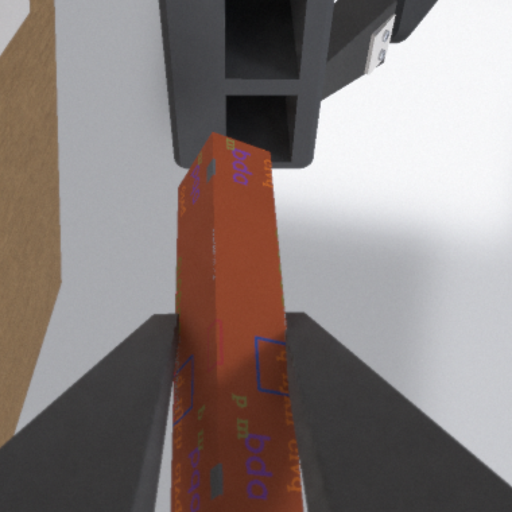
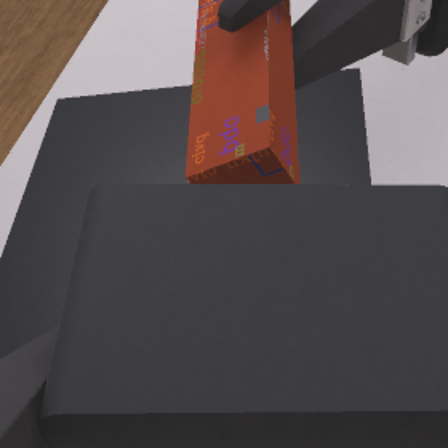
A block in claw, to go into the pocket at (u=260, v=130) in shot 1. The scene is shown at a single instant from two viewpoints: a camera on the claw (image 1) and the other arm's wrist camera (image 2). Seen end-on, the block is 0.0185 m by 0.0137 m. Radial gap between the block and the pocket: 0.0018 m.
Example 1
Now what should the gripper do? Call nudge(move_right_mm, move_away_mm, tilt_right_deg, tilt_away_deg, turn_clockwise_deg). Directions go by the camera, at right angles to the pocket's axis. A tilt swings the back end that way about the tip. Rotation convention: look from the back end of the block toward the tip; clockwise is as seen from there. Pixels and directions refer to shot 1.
nudge(9.1, 8.3, -1, -1, -26)
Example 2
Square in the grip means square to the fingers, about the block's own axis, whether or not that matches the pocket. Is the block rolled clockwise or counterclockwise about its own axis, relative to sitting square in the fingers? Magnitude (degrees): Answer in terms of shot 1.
26° clockwise
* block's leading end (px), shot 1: [223, 169]
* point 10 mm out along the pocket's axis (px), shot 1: [261, 157]
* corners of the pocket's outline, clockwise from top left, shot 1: [225, 94], [297, 95], [291, 162], [226, 162]
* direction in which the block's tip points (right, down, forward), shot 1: [-0.07, -0.80, 0.60]
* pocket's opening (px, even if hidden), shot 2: [191, 238]
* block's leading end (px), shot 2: [243, 184]
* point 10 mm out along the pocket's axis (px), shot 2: [195, 196]
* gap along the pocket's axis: 22 mm
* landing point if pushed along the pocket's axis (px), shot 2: [240, 272]
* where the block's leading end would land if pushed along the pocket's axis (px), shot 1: [222, 105]
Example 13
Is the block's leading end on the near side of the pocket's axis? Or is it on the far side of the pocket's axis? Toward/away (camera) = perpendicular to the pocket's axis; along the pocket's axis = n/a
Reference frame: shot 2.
far side
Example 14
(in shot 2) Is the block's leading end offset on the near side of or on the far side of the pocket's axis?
far side
